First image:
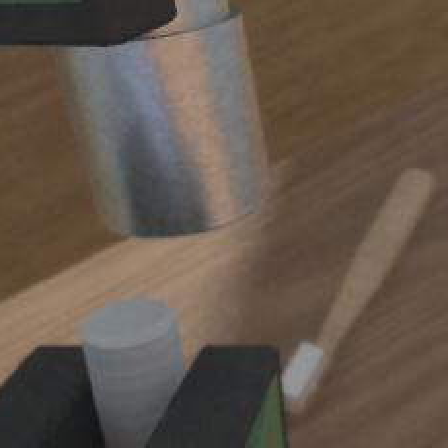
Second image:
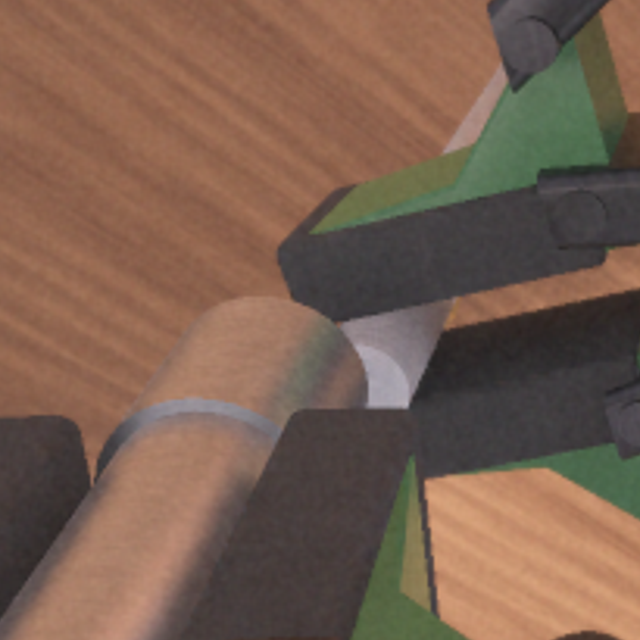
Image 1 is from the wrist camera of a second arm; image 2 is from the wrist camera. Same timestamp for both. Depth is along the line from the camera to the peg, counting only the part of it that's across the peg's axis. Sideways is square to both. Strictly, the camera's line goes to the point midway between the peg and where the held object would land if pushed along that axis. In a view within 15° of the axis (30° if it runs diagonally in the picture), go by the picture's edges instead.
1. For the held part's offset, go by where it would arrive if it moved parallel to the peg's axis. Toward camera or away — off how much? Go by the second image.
3.1 mm toward the camera.
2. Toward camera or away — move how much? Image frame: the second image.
3.1 mm away from the camera.
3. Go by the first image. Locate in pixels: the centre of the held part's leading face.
[188, 202]
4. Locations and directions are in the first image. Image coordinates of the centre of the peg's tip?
[127, 315]
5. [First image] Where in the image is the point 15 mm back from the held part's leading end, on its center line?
[150, 38]
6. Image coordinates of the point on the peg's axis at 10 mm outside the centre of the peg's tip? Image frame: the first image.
[107, 219]
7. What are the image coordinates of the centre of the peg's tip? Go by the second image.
[357, 394]
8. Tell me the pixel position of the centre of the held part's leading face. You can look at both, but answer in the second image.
[271, 383]
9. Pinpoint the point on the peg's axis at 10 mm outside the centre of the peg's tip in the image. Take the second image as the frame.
[328, 448]
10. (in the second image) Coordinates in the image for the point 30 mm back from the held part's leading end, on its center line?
[140, 623]
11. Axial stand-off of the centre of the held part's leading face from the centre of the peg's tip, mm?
10.7 mm
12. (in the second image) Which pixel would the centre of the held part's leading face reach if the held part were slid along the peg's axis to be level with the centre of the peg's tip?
[307, 330]
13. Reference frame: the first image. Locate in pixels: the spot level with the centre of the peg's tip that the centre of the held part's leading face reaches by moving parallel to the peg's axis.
[204, 304]
